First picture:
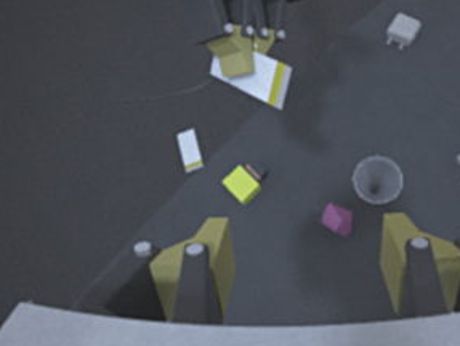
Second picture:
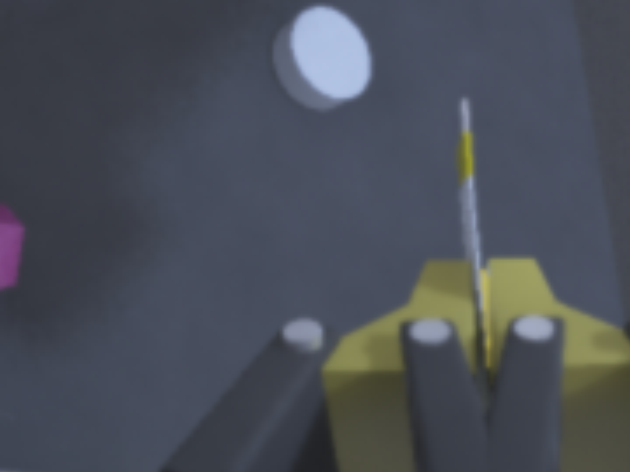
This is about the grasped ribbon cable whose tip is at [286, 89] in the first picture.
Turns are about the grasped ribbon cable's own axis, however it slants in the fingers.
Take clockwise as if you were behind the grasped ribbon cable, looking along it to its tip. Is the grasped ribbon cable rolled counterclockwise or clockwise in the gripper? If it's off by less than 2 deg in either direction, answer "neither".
Clockwise
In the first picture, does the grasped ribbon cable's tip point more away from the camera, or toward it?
Toward
